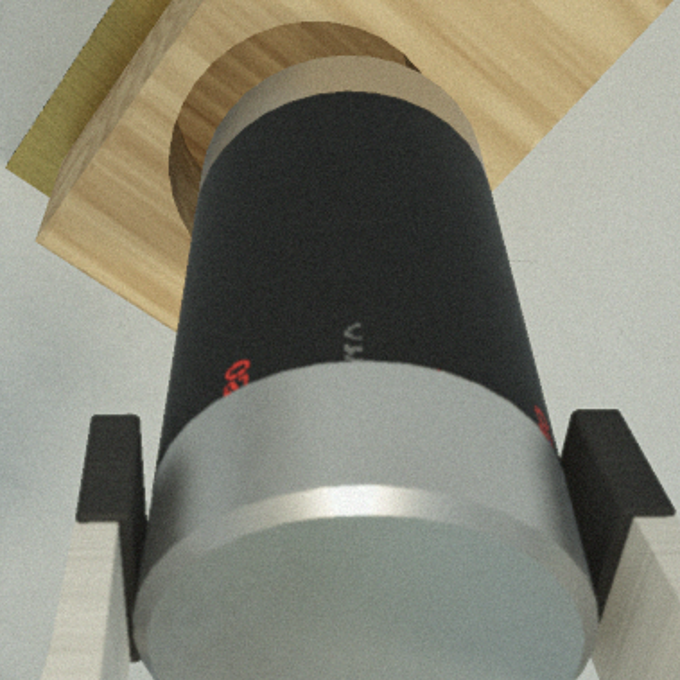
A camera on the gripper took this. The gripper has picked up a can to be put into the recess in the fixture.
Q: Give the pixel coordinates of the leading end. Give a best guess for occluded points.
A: (339, 187)

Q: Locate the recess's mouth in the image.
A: (307, 167)

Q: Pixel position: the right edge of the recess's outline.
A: (444, 125)

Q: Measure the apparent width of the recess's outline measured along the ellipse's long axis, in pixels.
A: 281 px

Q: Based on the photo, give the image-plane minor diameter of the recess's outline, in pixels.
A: 265 px

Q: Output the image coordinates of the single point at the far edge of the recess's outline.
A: (339, 286)

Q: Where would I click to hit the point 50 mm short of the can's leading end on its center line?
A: (346, 342)

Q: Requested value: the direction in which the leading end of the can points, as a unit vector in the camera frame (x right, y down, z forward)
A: [0.07, -0.68, 0.73]

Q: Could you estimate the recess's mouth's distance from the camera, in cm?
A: 21.3 cm

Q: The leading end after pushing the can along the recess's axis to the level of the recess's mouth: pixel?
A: (336, 174)

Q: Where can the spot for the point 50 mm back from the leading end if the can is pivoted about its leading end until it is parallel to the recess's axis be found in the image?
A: (373, 303)

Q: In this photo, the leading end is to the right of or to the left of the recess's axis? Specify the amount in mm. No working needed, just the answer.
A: right, 5.2 mm

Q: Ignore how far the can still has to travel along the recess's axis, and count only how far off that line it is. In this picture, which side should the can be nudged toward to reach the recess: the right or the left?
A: It should be nudged toward the left.

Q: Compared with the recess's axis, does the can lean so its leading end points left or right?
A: right

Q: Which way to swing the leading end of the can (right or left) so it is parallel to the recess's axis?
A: left

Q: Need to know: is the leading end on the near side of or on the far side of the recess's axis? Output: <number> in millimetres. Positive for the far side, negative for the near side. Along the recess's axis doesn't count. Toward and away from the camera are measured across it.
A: 3.4

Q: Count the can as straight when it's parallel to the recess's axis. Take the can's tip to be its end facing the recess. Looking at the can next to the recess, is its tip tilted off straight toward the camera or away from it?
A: Its tip is tilted off toward the camera.

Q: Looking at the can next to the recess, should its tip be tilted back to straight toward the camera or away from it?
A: Its tip should be tilted back away from the camera.
